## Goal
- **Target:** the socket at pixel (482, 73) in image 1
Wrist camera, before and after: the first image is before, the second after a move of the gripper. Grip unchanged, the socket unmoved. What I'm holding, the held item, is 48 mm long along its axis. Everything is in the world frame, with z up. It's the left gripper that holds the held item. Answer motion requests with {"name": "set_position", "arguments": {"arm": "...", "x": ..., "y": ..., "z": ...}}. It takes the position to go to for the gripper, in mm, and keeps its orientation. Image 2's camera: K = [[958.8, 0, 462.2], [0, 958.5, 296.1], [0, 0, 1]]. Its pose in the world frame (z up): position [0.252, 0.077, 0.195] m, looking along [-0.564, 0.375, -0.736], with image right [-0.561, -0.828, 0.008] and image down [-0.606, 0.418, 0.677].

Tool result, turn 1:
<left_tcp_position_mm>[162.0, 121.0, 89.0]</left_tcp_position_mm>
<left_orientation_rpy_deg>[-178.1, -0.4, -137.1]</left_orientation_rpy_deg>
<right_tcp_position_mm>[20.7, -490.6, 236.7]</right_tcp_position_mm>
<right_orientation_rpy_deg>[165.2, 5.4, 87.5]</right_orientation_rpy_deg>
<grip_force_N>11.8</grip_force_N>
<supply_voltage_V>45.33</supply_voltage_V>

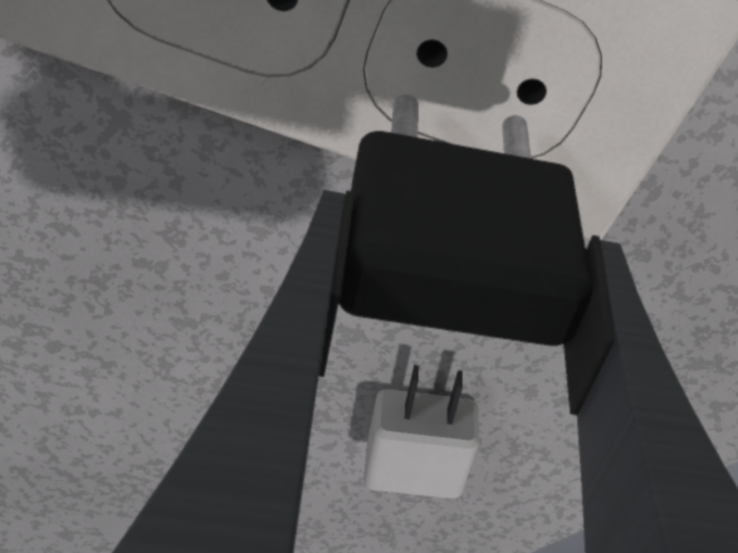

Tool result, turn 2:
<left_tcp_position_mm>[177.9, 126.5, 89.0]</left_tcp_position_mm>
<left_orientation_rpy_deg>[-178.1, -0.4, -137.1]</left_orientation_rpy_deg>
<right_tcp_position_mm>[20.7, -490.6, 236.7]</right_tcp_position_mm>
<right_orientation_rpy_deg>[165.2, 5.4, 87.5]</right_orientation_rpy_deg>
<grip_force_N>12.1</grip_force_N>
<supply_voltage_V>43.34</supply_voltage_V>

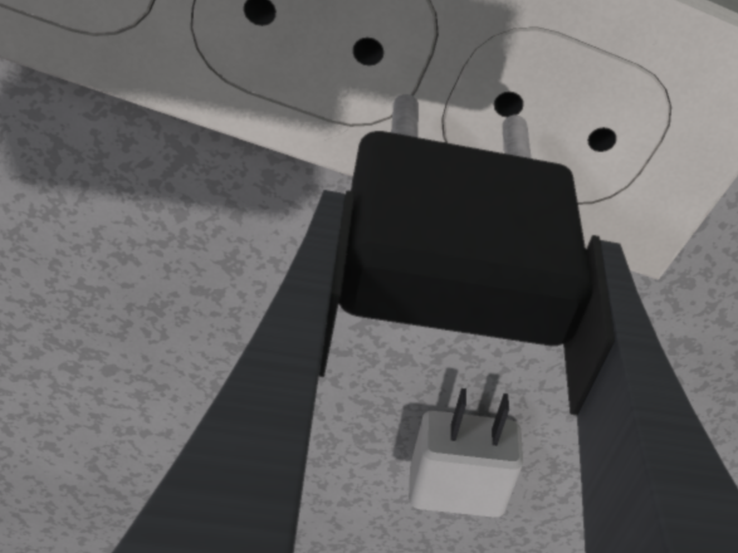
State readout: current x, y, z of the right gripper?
[20.7, -490.6, 236.7]

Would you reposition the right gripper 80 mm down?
{"name": "set_position", "arguments": {"arm": "right", "x": 20.7, "y": -490.6, "z": 156.7}}
